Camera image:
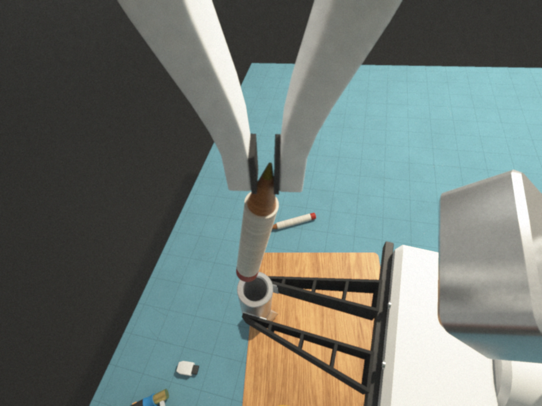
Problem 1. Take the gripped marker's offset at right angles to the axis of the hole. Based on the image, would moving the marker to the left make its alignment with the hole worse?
Yes
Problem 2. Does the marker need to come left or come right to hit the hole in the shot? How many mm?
Right, 4 mm
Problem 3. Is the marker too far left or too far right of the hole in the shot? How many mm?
Left, 4 mm
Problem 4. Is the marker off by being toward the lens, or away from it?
Away from the lens, 5 mm.
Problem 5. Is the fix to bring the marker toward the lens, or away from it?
Toward the lens, 5 mm.
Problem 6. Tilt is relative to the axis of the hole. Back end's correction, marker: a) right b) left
b
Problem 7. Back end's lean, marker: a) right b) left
a
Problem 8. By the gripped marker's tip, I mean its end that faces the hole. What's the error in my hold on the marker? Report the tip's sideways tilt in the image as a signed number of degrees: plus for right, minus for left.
-6°
